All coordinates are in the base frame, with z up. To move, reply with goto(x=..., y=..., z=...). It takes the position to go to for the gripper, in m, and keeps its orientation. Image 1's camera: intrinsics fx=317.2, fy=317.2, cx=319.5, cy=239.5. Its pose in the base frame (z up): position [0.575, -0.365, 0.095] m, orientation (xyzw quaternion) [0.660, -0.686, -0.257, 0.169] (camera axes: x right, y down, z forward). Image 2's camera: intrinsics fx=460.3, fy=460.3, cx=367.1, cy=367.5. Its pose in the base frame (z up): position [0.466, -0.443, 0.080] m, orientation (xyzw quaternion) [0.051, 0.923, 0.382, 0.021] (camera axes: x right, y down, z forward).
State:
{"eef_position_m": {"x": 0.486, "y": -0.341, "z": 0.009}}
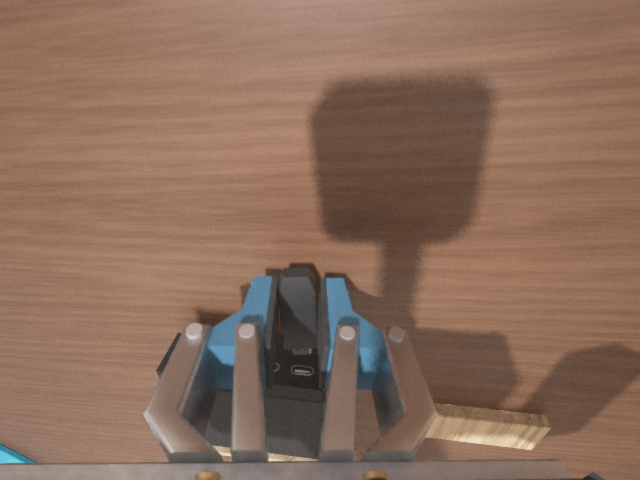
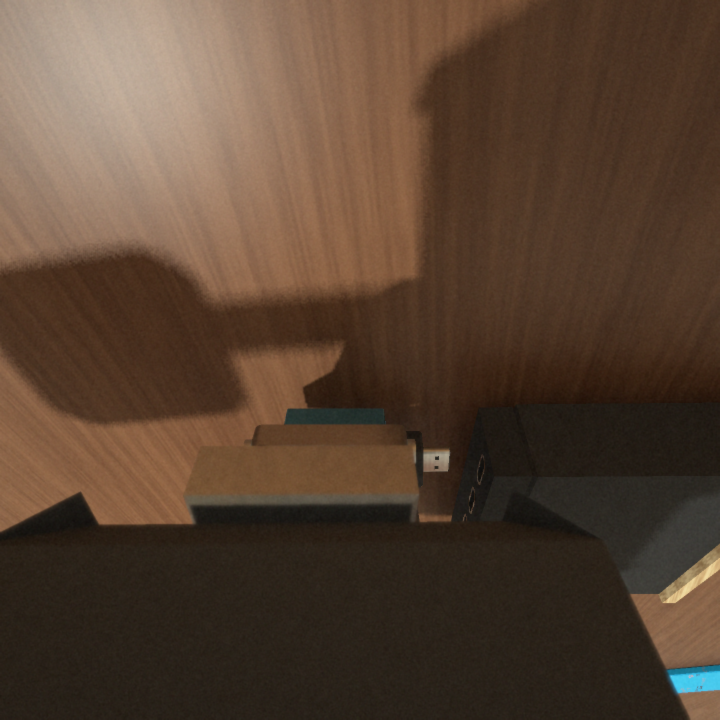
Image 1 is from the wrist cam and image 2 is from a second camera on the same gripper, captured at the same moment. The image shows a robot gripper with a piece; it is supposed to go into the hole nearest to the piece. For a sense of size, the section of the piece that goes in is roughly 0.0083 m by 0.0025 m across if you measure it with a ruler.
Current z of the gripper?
0.009
